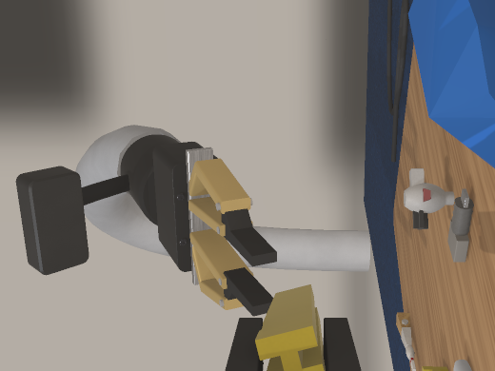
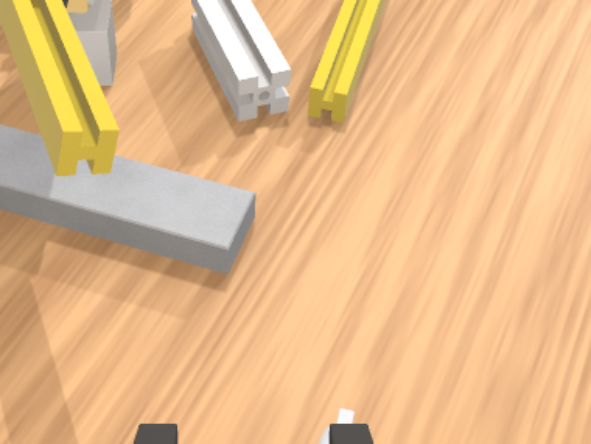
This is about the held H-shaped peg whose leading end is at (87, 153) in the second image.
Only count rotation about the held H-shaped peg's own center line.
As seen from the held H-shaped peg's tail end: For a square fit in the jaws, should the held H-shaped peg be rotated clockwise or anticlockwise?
Clockwise
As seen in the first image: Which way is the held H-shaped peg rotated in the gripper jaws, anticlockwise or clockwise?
Anticlockwise
